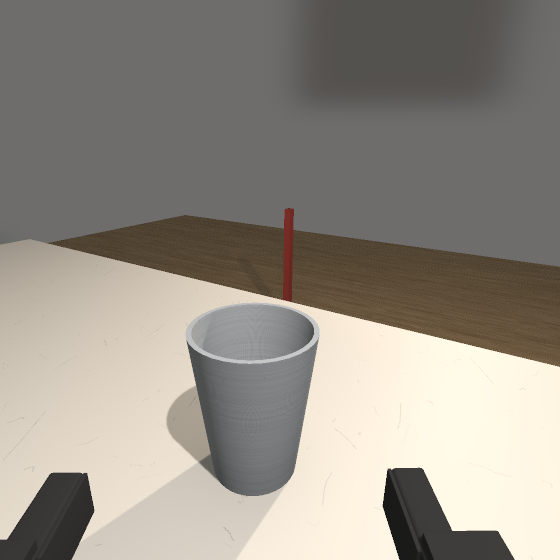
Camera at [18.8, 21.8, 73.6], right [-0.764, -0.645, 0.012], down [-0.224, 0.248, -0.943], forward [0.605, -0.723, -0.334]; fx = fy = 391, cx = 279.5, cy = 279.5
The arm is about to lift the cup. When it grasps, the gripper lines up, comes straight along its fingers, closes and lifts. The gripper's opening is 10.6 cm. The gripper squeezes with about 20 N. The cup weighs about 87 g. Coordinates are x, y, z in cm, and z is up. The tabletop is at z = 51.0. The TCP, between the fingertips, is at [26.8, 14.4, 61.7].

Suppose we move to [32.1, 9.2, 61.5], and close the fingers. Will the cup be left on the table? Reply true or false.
true
